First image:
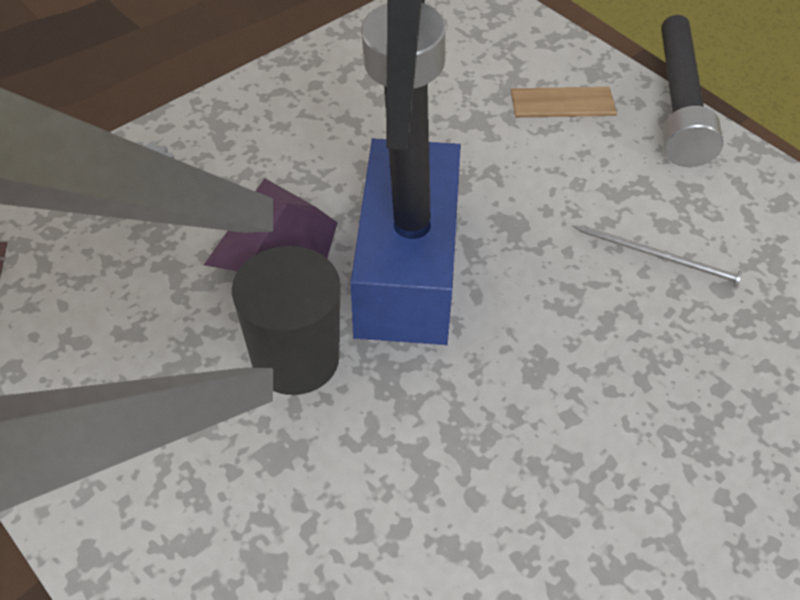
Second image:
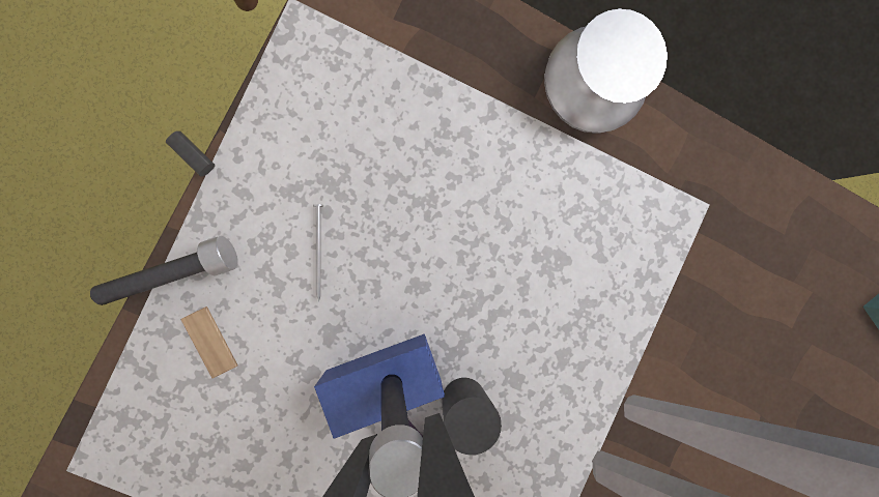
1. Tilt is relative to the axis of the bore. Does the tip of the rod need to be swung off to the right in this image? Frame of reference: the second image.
Yes.
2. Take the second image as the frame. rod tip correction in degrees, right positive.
5.3
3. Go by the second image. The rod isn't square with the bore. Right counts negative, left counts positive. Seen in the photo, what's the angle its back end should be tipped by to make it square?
5.3°
